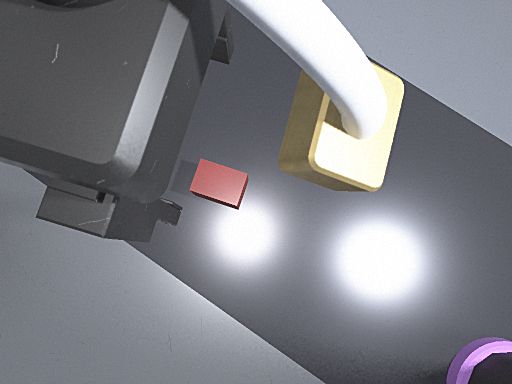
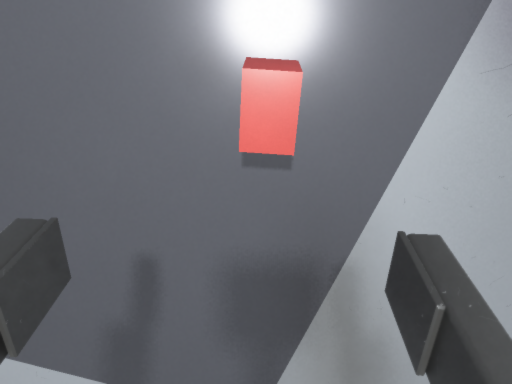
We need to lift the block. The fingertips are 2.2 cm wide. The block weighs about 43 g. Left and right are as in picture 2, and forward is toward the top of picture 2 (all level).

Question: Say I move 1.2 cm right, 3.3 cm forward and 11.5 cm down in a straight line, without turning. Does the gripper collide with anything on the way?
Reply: No.
